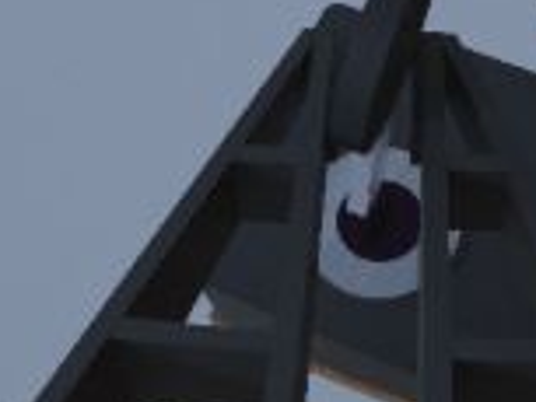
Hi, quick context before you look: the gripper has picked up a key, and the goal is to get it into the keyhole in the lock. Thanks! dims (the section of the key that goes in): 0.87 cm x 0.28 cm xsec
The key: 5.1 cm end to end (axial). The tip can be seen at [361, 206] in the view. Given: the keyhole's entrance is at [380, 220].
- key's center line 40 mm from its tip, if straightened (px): [353, 79]
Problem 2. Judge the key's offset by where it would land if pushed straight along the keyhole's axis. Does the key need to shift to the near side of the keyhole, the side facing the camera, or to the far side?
far
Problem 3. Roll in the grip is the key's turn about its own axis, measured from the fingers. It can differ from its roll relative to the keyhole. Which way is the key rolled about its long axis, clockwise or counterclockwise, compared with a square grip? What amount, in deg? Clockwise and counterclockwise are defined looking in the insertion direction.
clockwise, 19 deg
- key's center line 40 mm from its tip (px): [387, 42]
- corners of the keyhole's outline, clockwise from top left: [382, 194], [399, 200], [378, 247], [361, 240]
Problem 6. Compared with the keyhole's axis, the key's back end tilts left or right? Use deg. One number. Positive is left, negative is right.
-5
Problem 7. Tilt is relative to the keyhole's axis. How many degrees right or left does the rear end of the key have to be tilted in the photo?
5° left.
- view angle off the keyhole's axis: 19 deg
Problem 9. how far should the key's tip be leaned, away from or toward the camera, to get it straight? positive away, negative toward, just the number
+7°
